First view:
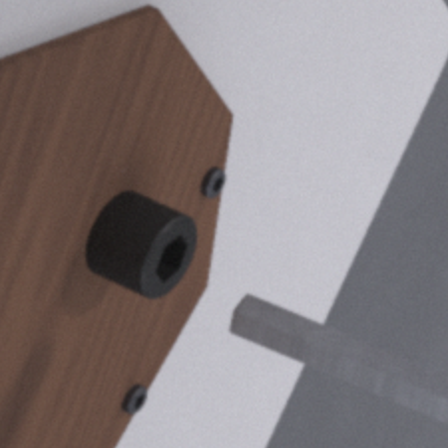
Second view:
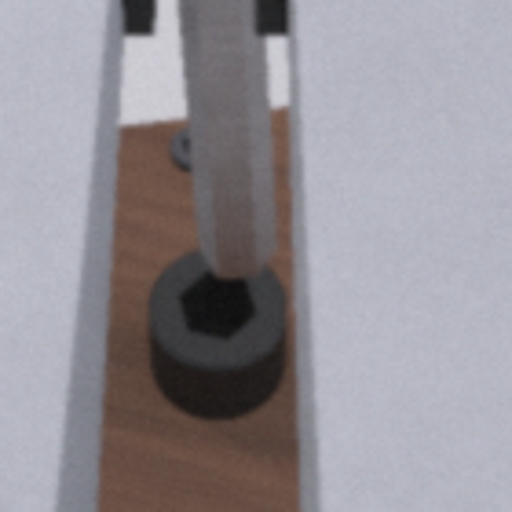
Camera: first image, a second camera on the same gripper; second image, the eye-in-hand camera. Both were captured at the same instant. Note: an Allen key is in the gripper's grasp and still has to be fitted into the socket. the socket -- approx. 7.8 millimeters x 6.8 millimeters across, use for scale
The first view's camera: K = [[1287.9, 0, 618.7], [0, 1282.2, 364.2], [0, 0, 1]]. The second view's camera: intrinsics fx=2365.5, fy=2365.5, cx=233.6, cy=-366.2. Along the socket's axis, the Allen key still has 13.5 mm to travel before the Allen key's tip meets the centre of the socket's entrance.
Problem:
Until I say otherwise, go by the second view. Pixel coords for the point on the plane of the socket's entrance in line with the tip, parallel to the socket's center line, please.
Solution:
(238, 331)
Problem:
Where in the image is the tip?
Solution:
(238, 250)
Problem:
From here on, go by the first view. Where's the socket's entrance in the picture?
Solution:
(171, 258)
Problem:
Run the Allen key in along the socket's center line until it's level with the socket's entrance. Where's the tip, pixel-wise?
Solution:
(158, 275)
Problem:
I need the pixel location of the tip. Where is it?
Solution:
(241, 314)
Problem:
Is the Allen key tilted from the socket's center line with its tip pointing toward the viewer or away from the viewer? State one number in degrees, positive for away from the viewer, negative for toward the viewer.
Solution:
1
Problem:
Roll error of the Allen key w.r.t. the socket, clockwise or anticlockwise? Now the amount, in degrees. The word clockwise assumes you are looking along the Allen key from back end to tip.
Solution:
Anticlockwise, 14°
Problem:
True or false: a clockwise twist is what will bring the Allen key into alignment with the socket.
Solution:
True
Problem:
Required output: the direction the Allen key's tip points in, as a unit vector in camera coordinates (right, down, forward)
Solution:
[-0.92, -0.37, 0.11]
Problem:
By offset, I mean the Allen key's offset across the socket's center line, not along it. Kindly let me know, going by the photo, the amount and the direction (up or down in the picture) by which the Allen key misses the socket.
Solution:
Down, 3.0 mm
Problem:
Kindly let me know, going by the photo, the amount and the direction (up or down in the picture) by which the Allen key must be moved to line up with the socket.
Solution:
Up, 3.0 mm
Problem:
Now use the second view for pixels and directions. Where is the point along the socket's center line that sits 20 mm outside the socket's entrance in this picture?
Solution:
(216, 181)
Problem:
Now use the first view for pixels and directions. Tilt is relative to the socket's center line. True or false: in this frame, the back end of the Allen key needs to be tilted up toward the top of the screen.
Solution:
False
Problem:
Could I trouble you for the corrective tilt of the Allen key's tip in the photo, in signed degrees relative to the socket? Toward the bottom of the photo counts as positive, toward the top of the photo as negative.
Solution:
-2°
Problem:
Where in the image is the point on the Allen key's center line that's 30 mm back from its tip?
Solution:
(432, 393)
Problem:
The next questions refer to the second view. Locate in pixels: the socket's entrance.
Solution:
(217, 305)
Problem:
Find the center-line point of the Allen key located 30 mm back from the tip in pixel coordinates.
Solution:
(223, 40)
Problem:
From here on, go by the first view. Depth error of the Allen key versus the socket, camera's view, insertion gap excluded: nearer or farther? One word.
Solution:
nearer
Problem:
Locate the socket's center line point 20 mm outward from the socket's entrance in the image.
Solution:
(294, 315)
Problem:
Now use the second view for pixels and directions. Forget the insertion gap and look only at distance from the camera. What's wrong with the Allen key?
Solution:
Too close to the camera.
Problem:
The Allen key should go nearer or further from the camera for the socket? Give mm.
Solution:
Further, 2.8 mm.
